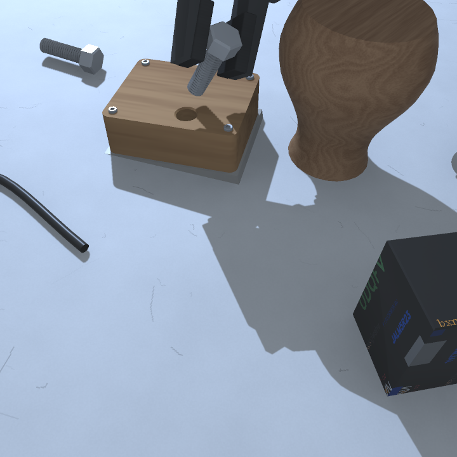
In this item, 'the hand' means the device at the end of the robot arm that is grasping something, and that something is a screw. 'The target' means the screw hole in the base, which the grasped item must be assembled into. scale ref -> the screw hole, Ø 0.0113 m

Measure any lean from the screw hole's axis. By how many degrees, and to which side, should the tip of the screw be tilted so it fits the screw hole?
23.1° to the right
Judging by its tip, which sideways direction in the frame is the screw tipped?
Left
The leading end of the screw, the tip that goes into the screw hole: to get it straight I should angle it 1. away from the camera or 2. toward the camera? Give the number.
2
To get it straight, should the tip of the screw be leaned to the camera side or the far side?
Lean it 17.5° to the camera side.
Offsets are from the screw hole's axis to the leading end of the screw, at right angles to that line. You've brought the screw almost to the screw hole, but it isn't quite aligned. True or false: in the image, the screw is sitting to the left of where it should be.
False
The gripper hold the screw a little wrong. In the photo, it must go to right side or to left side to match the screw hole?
Left side
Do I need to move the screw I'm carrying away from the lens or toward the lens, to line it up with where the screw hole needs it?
I need to move it toward the lens.
